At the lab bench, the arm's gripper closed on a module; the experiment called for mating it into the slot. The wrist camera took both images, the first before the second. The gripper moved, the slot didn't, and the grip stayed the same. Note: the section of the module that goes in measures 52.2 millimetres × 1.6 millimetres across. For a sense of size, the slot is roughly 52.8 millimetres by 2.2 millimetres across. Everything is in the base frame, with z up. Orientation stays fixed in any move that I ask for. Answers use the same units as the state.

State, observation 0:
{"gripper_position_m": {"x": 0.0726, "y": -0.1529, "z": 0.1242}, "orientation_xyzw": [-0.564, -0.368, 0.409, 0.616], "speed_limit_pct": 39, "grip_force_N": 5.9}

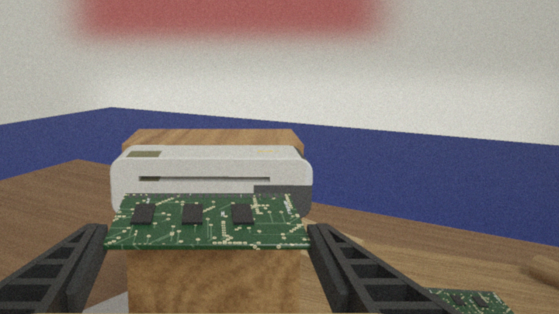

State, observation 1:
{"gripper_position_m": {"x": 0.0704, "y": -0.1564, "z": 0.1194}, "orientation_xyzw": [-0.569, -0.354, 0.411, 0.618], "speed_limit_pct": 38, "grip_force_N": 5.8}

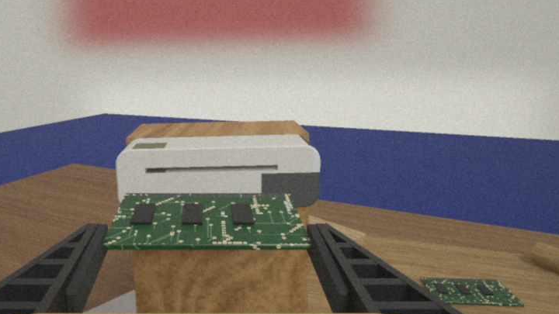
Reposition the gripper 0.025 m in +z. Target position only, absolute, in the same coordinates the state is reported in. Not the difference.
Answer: {"x": 0.0704, "y": -0.1564, "z": 0.1444}
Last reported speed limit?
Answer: 38%
